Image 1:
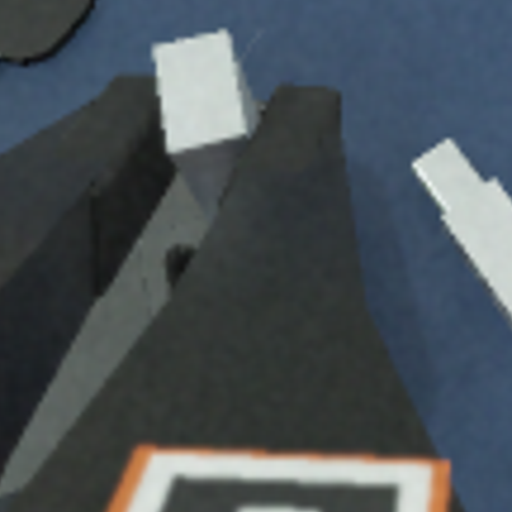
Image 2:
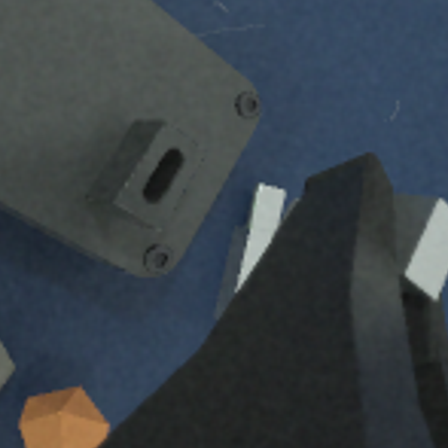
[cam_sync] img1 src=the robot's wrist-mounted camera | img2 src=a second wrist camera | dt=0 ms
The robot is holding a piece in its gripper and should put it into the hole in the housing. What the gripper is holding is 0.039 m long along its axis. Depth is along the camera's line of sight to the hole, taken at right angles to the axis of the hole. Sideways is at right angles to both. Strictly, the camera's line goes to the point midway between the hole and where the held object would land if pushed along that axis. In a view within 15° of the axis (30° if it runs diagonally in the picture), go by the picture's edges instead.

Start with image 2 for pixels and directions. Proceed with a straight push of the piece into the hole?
Not yet. Shift the piece 5.5 mm toward the top of the picture and 12.9 mm toward the viewer. Then push it straight in.

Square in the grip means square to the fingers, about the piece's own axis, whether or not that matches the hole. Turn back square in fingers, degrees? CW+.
+19°

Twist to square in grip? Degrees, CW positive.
+19°
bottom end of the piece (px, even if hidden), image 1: (250, 202)
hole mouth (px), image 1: (185, 282)
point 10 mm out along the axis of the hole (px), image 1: (172, 265)
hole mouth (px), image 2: (164, 175)
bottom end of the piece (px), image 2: (286, 222)
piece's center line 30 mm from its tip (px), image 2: (396, 241)
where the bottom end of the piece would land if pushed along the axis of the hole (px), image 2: (213, 209)
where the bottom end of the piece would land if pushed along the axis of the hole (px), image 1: (274, 256)
